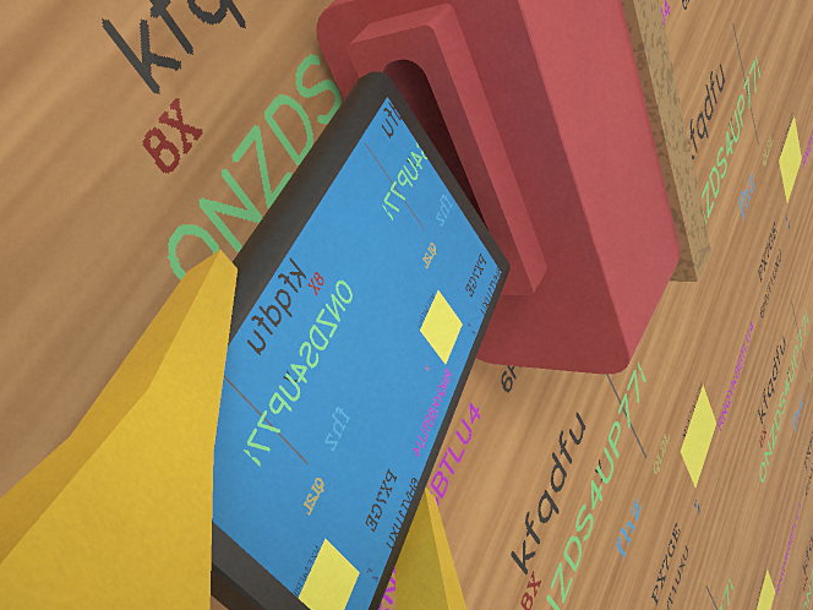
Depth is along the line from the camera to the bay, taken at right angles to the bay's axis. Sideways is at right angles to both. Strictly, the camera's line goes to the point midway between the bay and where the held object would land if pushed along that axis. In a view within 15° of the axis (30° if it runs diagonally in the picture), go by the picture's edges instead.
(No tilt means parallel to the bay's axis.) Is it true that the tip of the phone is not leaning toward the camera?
Yes
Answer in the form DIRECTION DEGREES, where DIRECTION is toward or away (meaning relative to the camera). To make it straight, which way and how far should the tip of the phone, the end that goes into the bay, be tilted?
toward 6
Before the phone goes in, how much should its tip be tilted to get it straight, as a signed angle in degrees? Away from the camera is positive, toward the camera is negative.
-6°
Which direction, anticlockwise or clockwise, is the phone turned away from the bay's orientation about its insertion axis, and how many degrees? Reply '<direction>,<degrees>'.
anticlockwise,9
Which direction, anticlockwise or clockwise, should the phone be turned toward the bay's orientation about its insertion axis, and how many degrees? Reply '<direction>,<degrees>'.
clockwise,9
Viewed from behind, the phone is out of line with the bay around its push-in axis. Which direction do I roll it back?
Clockwise
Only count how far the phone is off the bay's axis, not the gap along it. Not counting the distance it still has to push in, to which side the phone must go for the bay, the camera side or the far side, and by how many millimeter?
To the far side, 5 mm.
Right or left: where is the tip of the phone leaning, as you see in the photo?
left
